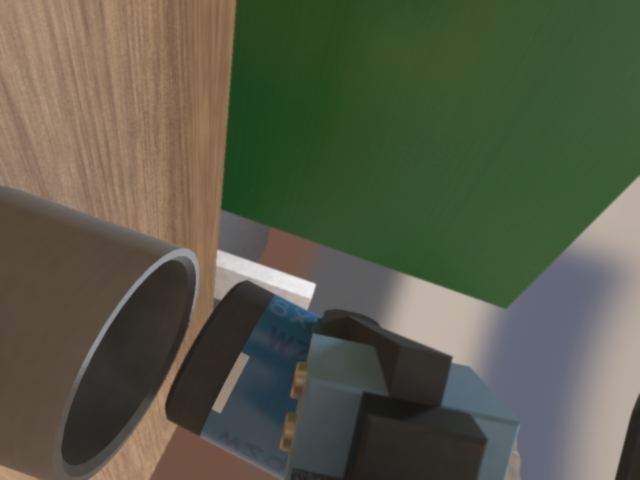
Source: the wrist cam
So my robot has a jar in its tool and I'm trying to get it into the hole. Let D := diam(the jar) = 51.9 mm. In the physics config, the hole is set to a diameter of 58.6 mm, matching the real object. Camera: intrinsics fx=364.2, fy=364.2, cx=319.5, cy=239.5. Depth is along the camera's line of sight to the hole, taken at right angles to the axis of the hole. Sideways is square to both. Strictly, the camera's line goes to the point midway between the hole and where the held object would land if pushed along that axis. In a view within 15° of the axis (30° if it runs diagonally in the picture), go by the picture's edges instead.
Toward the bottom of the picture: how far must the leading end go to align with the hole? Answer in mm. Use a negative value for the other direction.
+9.8

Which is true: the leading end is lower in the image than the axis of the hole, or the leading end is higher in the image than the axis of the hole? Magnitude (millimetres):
higher, 9.8 mm

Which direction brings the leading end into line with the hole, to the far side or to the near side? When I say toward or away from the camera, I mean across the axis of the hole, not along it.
near side

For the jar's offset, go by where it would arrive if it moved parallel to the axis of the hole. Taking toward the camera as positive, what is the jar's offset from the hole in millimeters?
-19.5 mm

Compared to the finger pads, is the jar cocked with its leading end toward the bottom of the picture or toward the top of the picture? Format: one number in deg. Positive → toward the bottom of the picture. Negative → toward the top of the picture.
-15

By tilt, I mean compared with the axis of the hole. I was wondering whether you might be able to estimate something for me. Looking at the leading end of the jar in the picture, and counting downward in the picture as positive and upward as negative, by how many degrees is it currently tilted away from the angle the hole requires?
-7°

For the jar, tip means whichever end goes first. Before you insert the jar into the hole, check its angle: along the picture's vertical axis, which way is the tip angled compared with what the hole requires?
Up

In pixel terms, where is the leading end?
(207, 343)

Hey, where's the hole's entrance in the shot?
(145, 355)

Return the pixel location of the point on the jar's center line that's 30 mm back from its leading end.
(282, 381)

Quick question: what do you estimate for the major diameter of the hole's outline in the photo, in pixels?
231 px

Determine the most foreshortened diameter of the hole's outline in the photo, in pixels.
68 px

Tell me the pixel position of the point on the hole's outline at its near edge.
(101, 347)

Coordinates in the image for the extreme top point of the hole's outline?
(189, 266)

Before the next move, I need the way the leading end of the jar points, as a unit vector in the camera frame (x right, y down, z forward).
[-0.89, -0.45, 0.02]

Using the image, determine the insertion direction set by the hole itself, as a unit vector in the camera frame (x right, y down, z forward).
[-0.94, -0.33, 0.01]

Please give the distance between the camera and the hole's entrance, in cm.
12.4 cm

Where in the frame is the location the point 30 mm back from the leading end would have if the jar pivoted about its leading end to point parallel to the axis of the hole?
(287, 371)

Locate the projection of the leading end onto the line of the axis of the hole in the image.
(181, 369)

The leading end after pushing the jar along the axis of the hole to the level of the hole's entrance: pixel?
(176, 332)
